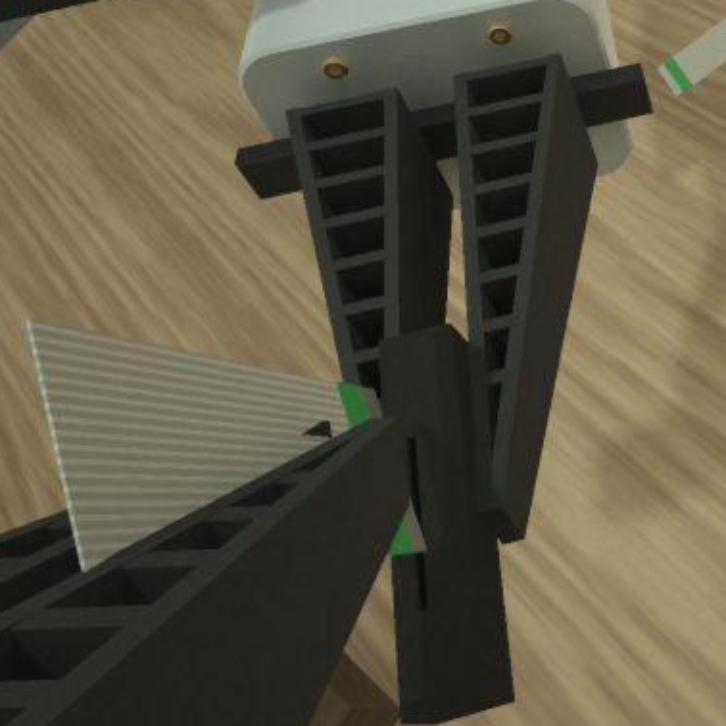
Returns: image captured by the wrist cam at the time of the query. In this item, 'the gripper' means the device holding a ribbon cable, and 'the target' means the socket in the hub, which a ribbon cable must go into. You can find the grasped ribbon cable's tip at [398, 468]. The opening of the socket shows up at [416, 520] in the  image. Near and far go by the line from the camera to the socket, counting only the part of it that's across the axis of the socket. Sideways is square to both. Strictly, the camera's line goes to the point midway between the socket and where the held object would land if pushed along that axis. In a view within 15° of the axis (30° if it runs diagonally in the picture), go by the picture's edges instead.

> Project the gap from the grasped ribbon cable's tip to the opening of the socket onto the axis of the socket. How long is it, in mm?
6.3 mm
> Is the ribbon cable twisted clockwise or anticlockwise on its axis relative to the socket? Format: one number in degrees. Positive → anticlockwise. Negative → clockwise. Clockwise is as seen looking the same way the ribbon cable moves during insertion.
10
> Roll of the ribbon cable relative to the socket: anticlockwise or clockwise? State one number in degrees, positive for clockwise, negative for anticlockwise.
-10
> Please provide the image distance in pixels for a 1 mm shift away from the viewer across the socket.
6.3
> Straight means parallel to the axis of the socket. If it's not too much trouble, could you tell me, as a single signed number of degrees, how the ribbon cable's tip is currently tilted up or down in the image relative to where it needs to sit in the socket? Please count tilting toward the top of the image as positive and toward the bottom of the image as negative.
+12°
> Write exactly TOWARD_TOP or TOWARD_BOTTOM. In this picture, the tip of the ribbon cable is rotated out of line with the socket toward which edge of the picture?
TOWARD_TOP
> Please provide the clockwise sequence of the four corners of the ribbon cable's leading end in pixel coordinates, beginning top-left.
[371, 393], [374, 392], [426, 547], [422, 549]
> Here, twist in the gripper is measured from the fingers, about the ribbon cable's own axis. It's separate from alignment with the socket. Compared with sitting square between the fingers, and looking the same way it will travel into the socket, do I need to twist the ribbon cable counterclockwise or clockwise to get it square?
clockwise
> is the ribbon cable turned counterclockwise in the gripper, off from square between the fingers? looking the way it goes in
yes
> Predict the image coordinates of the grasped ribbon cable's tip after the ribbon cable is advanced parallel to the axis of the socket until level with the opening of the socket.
[414, 478]
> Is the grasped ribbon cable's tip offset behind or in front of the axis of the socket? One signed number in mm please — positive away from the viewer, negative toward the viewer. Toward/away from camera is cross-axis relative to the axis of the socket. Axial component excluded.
4.1
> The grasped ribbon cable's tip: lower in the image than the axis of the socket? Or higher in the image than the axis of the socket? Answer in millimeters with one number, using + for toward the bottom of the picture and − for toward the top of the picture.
-4.8
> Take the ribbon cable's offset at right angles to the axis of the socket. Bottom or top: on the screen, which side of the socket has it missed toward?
top
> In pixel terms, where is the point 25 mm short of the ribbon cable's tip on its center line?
[294, 462]
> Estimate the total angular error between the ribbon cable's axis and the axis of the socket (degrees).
12
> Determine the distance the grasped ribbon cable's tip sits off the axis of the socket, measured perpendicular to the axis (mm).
6.3
